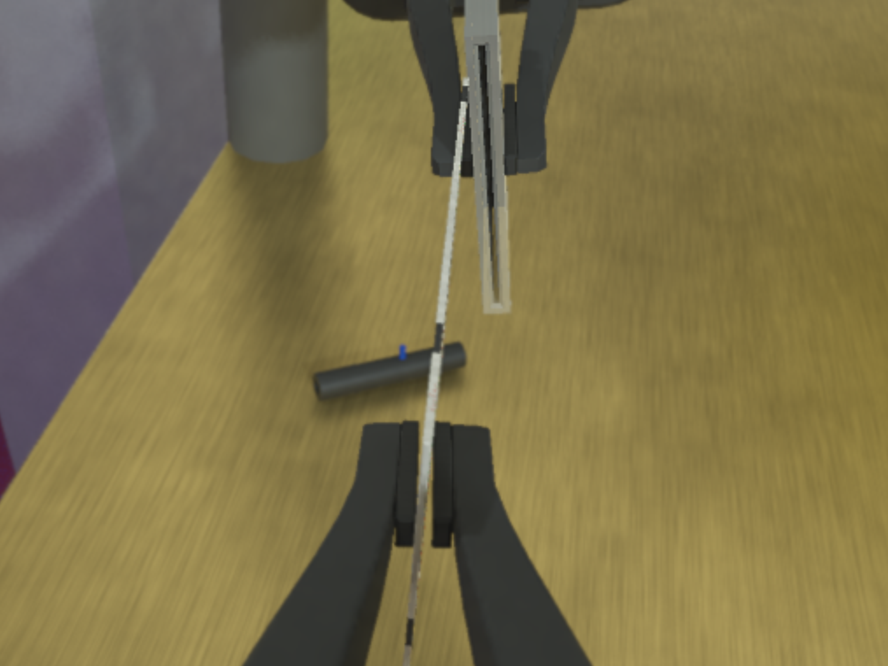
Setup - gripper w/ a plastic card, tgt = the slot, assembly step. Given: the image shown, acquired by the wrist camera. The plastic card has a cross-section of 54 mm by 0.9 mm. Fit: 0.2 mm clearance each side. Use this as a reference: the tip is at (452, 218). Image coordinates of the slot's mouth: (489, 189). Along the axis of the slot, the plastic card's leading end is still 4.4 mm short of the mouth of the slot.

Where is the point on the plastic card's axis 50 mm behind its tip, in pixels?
(433, 404)

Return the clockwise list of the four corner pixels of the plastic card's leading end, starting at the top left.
(463, 85), (468, 85), (444, 330), (439, 330)

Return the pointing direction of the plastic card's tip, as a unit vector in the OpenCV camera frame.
[0.07, -0.66, 0.74]

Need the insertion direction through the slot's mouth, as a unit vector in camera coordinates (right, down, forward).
[0.03, -0.70, 0.71]

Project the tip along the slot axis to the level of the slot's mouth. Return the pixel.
(453, 204)

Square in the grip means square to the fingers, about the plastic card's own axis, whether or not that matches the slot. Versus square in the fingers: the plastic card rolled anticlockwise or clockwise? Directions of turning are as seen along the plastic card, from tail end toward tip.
Clockwise

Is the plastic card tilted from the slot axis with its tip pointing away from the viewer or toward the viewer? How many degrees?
Away, 3 degrees

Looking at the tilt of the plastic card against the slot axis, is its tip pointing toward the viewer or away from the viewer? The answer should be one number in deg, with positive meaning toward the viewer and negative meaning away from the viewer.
-3

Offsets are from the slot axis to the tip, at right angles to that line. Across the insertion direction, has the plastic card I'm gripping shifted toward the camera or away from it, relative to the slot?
It has shifted away from the camera.

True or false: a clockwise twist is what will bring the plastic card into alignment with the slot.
False

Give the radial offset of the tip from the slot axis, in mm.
7.4 mm
